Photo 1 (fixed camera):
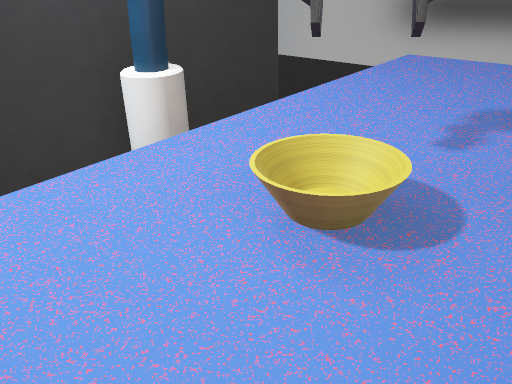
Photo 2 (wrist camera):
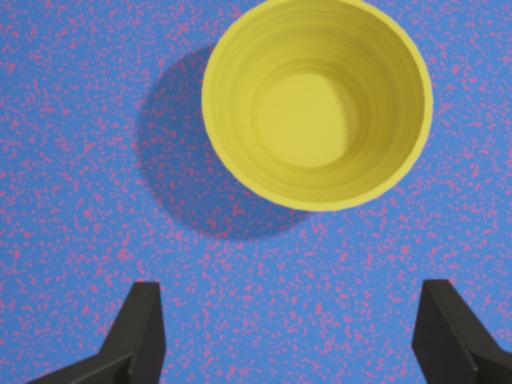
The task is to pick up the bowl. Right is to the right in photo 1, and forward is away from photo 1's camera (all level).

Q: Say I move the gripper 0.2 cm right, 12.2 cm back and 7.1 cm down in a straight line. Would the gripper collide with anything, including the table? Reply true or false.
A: false
